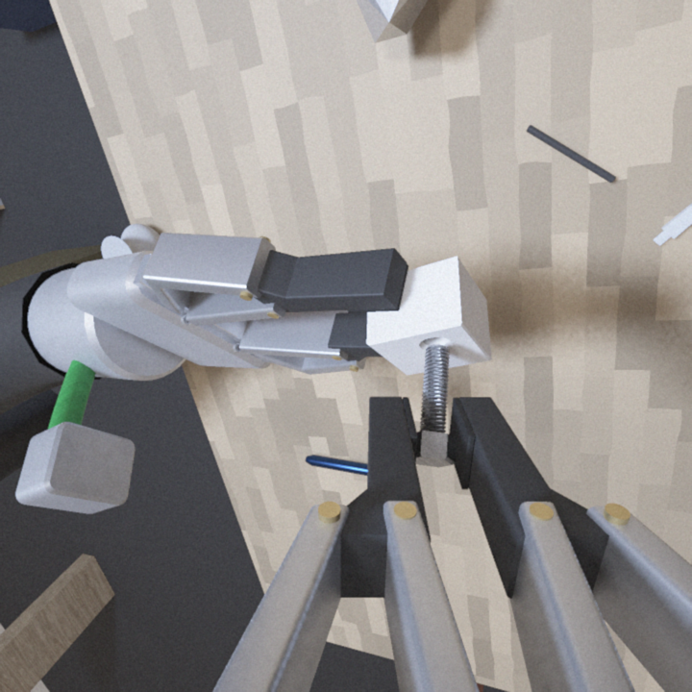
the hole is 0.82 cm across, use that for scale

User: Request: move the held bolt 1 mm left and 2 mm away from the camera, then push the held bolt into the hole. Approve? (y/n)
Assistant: No. Tilt the held bolt's rear end 5.1° right, pivoting on its tip. Then make that move, and guide it straight in.
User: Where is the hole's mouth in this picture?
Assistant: (435, 344)
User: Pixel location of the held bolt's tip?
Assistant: (437, 349)
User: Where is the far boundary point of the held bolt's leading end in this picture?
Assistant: (437, 354)
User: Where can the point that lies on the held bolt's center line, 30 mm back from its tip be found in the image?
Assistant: (432, 439)
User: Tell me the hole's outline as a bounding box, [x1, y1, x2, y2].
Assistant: [423, 339, 448, 349]
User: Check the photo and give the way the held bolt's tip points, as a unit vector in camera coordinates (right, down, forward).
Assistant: [0.14, -0.89, 0.42]
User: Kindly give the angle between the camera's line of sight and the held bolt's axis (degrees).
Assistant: 64.1°
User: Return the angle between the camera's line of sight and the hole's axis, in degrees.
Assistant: 64.5°
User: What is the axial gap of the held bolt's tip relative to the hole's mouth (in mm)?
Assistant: 3 mm
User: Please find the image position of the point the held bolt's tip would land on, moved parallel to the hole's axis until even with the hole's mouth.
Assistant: (437, 342)
